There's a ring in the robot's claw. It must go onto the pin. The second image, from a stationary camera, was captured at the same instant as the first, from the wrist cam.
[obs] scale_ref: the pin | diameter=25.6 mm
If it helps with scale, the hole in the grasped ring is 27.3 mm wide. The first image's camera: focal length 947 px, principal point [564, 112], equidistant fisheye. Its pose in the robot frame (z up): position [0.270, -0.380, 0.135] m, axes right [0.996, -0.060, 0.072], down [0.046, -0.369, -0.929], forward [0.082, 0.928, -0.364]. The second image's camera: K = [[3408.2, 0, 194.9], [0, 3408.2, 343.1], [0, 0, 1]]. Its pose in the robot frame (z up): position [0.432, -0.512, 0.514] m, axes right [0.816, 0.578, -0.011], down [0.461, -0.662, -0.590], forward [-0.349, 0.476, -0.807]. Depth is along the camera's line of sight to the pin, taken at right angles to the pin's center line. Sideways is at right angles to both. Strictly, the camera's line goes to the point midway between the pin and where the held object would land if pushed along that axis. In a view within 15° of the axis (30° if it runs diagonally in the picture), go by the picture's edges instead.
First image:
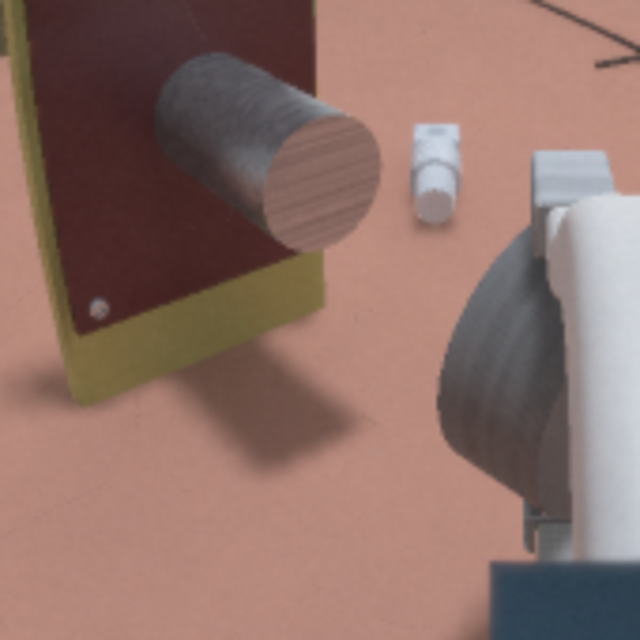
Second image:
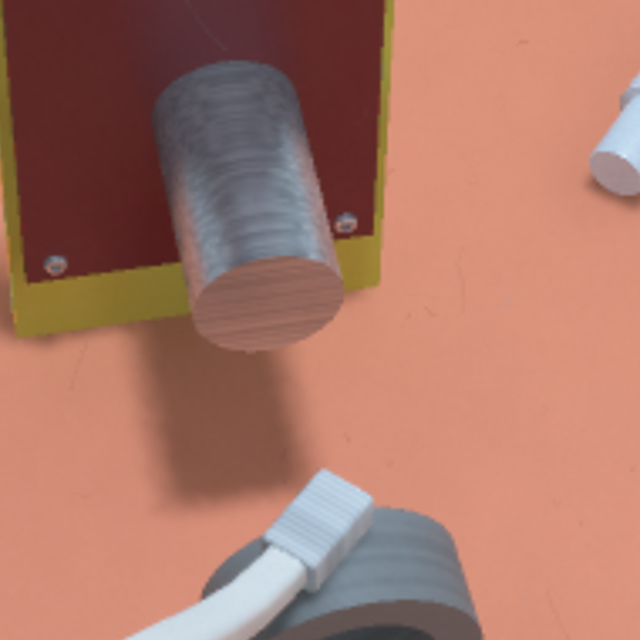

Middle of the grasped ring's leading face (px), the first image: [539, 333]
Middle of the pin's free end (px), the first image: [324, 184]
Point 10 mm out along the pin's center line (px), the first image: [358, 204]
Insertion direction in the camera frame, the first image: [-0.75, -0.29, 0.60]
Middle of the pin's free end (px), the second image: [268, 304]
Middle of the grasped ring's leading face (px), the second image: [327, 578]
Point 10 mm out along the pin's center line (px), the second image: [279, 352]
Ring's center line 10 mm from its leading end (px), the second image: [342, 632]
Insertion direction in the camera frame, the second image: [-0.17, -0.79, 0.58]
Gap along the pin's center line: 52 mm
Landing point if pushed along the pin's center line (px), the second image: [268, 318]
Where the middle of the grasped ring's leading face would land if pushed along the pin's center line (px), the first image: [324, 204]
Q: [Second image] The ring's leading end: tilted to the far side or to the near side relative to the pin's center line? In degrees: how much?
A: Near side, 2.9°
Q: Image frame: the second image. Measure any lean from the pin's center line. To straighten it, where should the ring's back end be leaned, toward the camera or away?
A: It should be leaned toward the camera.
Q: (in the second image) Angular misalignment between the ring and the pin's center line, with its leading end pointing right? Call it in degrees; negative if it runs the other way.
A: -2.7
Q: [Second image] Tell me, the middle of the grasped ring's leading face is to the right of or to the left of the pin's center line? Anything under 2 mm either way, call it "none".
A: none
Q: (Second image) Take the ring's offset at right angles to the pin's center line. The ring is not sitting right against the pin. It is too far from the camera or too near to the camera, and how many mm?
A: Too far from the camera, by 4 mm.
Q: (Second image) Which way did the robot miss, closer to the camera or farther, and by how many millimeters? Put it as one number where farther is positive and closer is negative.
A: +4 mm
